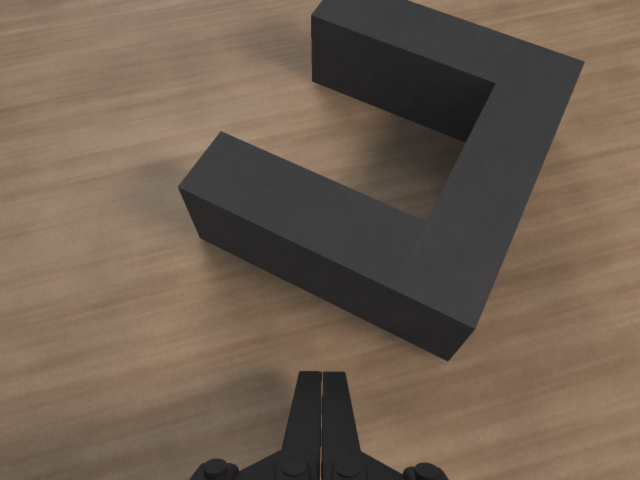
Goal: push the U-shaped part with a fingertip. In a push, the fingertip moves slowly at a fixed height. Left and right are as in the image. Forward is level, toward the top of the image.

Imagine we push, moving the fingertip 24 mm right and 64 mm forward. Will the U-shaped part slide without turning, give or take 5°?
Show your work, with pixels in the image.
The push goes from [321, 408] to [393, 212].
In the image, it goes mostly up.
The center of mass is at [411, 160]. Projected to the push's height, it's at [410, 165].
The push's line passes through the center of mass.
Pushing up, through the center of mass, slides it with almost no turn.
Answer: Yes.

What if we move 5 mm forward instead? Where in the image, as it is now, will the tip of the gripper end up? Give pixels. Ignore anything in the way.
[321, 388]
